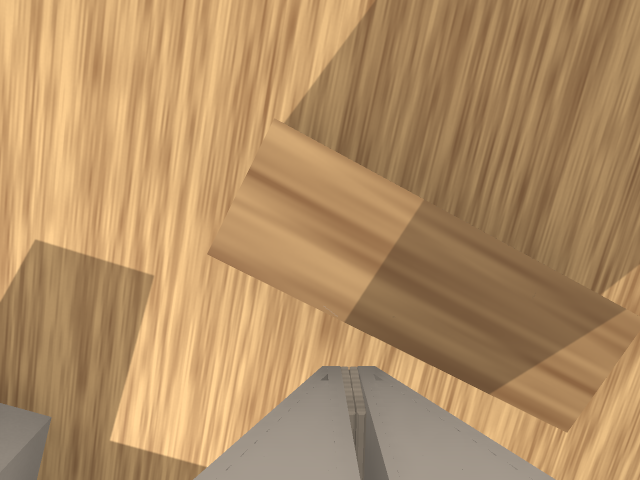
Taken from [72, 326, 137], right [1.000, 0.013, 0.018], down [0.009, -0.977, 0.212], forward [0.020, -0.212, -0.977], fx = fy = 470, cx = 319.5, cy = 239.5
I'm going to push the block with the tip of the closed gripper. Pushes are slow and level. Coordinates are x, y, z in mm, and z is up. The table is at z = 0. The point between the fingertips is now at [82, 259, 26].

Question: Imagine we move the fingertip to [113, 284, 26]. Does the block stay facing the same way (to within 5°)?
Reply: No

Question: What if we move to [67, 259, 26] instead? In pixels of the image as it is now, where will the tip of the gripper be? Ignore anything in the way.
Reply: [289, 397]

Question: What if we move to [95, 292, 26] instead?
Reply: [405, 277]
